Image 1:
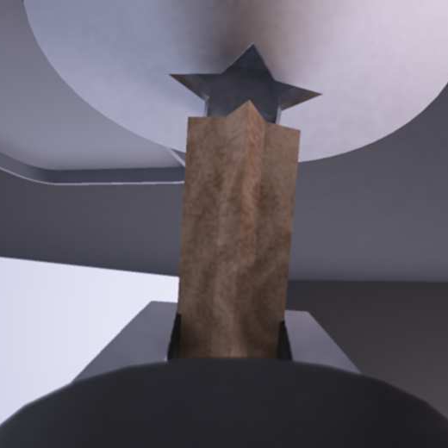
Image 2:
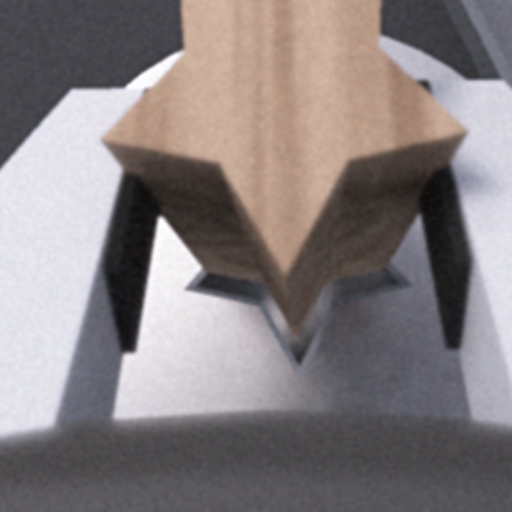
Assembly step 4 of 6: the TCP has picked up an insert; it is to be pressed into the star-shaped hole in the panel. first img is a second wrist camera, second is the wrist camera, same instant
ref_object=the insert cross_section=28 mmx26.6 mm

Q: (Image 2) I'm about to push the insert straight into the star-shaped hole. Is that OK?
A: Yes. It's lined up and straight, so guide it straight in.
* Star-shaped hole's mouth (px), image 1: [245, 99]
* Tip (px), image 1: [243, 132]
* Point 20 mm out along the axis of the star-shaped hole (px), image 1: [239, 179]
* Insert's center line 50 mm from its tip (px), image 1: [229, 324]
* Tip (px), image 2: [294, 239]
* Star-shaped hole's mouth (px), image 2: [296, 249]
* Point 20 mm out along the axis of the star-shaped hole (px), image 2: [295, 226]
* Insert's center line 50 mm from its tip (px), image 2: [287, 151]
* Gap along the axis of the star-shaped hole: 8.0 mm
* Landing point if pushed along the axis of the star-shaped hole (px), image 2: [295, 247]
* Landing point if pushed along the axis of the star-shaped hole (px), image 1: [245, 99]
